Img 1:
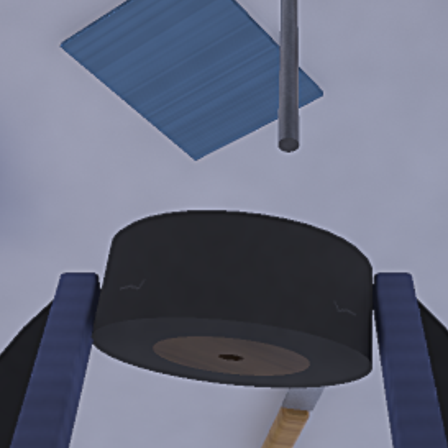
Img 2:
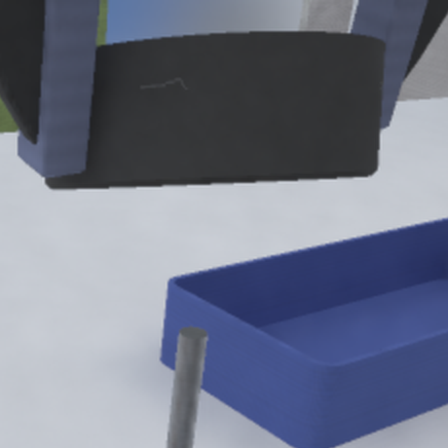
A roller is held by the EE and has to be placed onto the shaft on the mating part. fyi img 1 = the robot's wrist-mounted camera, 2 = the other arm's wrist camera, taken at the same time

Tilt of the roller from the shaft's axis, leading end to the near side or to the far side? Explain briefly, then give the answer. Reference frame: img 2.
If it were straight, the roller would be seen about 75° from end-on
It's seen about 89° from end-on
Its back end leans 89 - 75 = 14° to the far side, so its leading end points to the near side
Final answer: near side
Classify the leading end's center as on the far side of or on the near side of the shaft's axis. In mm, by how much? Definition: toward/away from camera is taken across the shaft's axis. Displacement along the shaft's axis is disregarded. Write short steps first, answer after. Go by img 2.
Img 2: leading end at (207, 182), shaft at (193, 332)
Img 1: leading end at (241, 259), shaft at (288, 145)
Let g be the gap along the axis, d the offset away from img 2's camera, and s the offset to the right in img 2
s ≈ -0.5 mm
In img 2 it looks 20.7 mm out along the axis: 0.91 g + 0.41 d = 20.7
In img 1 it looks -8.1 mm across the axis (right is positive): -0.64 d - 0.77 s = -8.1
Solving: g = 16.8 mm, d = 13.3 mm
Final answer: far side, 13.3 mm
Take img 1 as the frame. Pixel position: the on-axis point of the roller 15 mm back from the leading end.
(231, 351)
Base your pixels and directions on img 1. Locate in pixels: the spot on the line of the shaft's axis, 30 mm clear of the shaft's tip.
(287, 295)
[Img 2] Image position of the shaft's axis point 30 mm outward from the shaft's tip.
(221, 100)
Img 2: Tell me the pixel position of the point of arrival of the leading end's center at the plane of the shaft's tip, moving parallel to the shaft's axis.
(194, 295)
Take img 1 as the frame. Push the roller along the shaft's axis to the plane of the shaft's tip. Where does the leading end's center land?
(246, 182)
